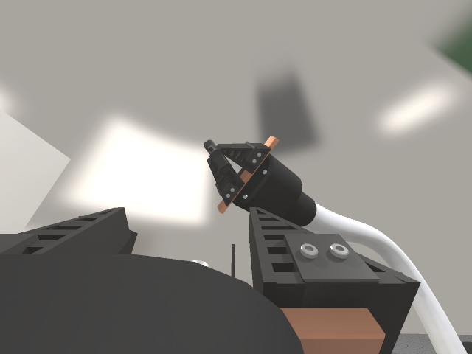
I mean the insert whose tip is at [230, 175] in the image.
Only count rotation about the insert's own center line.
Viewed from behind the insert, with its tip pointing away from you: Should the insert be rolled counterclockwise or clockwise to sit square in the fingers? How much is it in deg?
Clockwise, 18°

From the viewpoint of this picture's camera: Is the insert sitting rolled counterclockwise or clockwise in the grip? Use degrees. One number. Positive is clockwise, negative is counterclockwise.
18

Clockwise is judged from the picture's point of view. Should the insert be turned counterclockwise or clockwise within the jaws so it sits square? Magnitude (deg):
Counterclockwise, 18°
